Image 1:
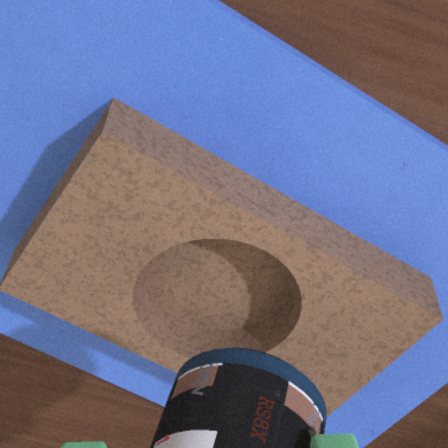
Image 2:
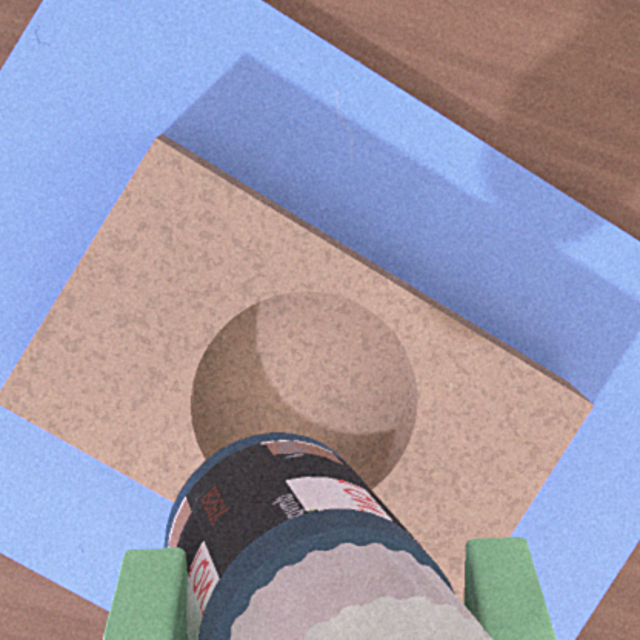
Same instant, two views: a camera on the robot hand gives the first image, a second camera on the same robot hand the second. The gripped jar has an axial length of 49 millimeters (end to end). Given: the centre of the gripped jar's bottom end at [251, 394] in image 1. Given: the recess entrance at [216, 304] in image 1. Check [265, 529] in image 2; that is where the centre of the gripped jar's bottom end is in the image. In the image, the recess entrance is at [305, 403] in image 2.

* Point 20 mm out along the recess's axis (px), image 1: [212, 372]
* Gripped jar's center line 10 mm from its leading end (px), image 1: [239, 438]
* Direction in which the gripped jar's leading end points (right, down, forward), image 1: [0.25, -0.56, 0.79]
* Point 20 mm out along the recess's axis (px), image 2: [314, 445]
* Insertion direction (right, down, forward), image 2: [-0.09, -0.10, 0.99]
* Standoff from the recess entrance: 32 mm
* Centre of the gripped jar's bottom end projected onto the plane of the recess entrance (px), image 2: [260, 448]
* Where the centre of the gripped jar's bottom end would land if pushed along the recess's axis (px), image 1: [251, 280]

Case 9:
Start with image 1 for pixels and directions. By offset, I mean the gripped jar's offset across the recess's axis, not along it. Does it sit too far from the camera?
No.

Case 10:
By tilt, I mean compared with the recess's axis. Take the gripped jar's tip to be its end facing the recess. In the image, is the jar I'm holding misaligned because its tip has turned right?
Yes

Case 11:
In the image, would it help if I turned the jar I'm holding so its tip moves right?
No

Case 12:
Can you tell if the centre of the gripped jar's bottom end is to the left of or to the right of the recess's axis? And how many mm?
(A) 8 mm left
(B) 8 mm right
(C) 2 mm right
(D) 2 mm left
B

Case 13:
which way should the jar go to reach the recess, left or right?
left

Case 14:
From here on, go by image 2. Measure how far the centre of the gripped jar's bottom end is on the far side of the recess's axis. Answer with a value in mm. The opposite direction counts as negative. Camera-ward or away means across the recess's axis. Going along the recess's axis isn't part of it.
+7

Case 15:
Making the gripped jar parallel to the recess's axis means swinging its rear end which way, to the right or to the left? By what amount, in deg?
Left, 11.5 degrees

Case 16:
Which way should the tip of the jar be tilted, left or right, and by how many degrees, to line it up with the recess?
Right, 11.5 degrees
